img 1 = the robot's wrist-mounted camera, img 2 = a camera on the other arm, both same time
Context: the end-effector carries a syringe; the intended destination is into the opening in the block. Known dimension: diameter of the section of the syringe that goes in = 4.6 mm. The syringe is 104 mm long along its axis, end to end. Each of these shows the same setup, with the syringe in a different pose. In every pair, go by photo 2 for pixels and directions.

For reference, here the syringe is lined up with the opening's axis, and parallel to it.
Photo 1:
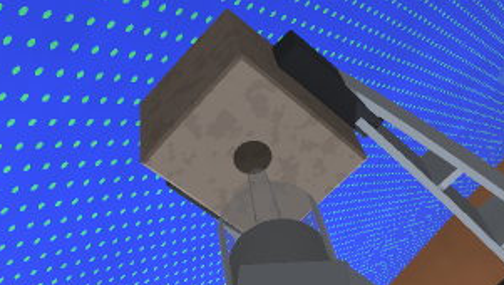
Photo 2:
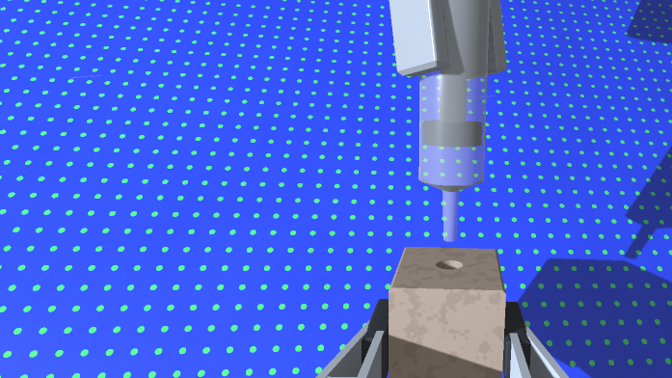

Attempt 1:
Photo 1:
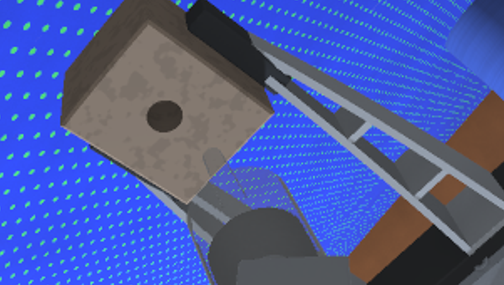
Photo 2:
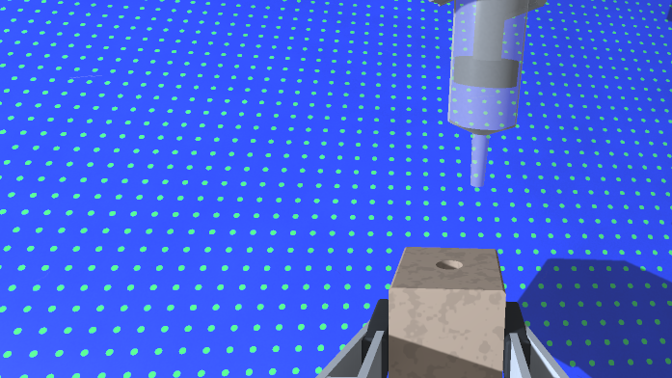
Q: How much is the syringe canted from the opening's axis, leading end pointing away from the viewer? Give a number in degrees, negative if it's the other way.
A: 8

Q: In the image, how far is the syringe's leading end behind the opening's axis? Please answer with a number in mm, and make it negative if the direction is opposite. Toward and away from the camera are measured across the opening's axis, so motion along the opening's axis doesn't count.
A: -3.1

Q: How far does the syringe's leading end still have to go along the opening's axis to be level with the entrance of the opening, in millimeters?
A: 24.5 mm

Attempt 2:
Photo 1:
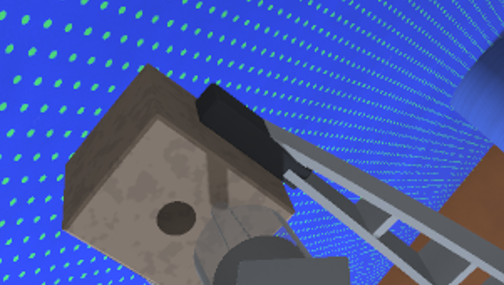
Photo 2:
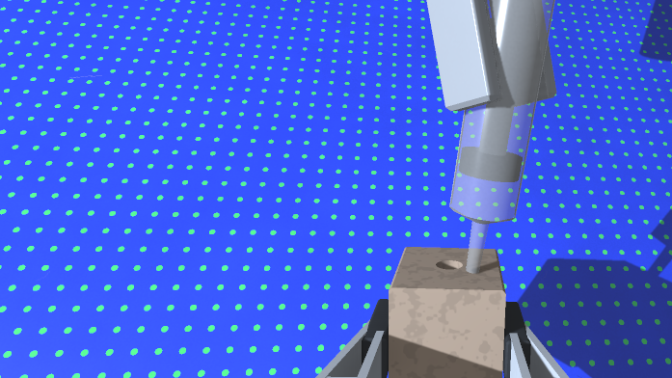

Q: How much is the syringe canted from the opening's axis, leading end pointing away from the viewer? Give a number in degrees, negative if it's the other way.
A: 2

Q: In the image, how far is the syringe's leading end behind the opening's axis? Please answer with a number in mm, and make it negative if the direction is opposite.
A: -5.5

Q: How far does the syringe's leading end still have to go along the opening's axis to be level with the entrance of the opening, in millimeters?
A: 0.4 mm
